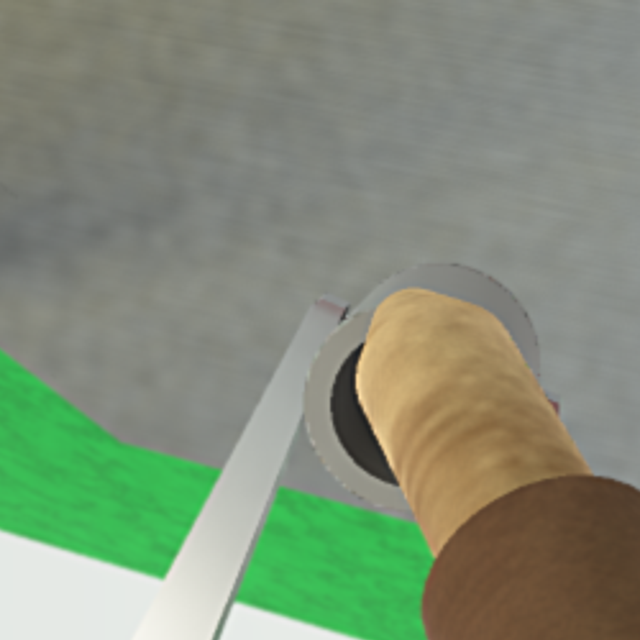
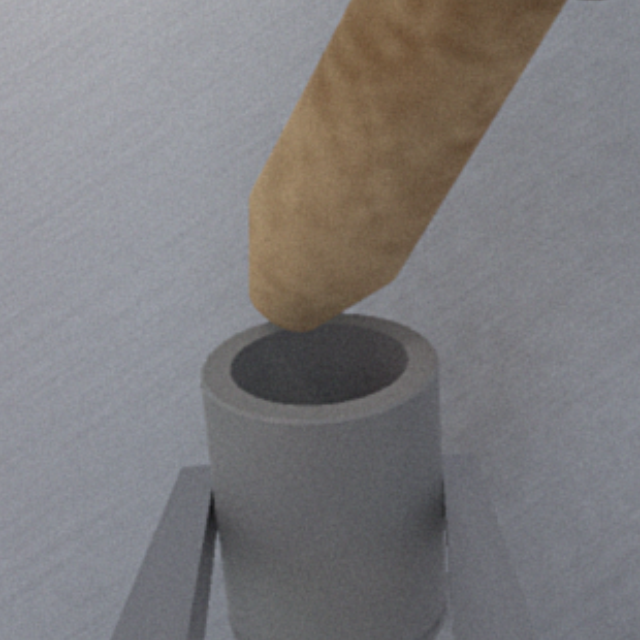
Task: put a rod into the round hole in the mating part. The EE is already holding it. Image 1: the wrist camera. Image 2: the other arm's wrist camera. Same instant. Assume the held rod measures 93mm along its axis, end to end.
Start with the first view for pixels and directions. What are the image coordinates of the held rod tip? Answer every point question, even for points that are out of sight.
(409, 321)
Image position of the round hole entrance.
(412, 409)
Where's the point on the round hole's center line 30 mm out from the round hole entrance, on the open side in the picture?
(377, 464)
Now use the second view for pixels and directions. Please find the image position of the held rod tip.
(284, 304)
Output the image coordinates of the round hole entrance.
(319, 362)
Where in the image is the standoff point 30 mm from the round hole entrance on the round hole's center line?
(300, 117)
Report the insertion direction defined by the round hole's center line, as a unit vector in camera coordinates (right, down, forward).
[0.04, 0.87, 0.49]
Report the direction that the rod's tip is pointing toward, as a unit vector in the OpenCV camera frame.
[-0.46, 0.68, 0.58]
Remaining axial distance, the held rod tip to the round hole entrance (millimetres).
2.7 mm
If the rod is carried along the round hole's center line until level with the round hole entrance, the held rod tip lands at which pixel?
(286, 323)
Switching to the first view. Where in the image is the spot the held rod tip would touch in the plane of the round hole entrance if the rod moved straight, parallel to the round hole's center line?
(412, 318)
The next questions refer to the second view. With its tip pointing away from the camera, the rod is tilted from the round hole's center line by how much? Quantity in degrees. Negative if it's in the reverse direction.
14
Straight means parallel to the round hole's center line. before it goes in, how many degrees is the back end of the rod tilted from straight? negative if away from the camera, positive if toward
+14°
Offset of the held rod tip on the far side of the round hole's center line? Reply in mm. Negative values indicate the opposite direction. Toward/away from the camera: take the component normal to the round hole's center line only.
11.4
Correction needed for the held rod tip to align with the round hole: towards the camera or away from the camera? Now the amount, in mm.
towards, 11.4 mm
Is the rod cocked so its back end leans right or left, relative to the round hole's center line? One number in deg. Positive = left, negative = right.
-28
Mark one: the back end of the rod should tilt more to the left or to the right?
left
